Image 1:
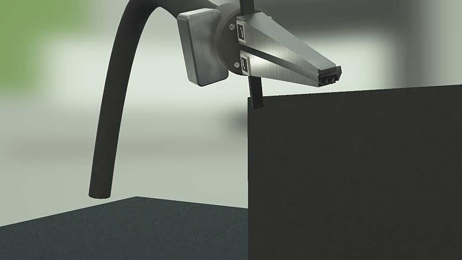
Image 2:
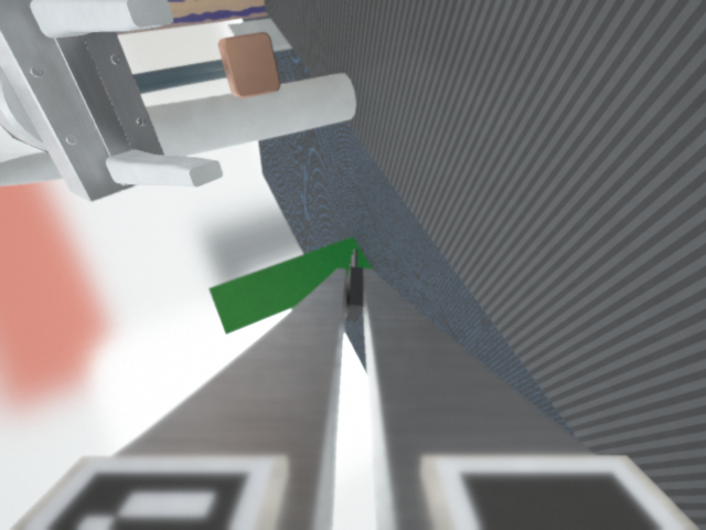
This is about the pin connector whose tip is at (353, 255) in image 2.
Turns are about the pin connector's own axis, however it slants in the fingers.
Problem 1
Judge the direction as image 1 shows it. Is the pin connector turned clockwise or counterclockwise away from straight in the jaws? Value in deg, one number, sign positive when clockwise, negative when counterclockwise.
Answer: -10
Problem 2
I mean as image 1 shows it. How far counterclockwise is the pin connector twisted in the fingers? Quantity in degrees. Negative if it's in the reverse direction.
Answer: +10
